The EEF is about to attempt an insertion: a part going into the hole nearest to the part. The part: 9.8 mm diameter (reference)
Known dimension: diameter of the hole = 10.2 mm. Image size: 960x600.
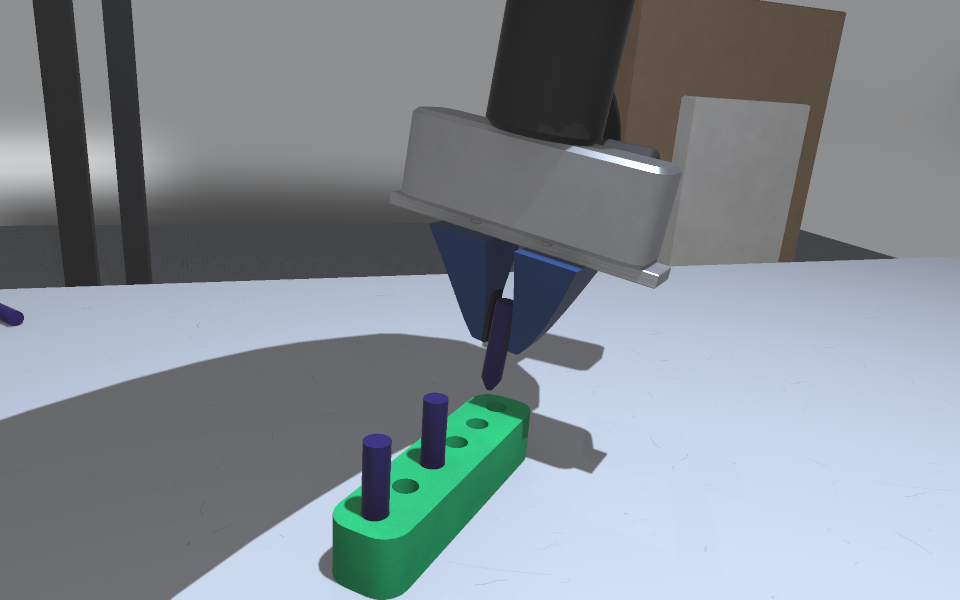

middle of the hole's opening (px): [496, 407]
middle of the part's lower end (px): [489, 388]
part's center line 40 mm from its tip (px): [505, 311]
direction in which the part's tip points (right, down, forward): [-0.18, 0.92, 0.34]
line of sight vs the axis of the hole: 64 degrees
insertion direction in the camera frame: [-0.07, 0.95, 0.31]
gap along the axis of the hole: 7.0 mm
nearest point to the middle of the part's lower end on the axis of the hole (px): [497, 393]
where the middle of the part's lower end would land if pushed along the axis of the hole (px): [488, 401]

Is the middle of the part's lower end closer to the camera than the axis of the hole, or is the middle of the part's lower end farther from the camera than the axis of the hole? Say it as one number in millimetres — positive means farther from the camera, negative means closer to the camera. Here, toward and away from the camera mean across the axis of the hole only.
4.7

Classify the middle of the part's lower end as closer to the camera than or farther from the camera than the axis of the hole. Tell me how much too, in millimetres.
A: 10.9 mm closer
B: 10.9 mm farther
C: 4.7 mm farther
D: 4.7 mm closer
C

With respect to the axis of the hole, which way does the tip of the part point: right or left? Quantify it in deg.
left, 6 degrees

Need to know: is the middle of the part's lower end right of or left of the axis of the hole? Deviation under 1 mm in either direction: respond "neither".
left
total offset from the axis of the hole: 6.2 mm
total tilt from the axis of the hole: 7 degrees
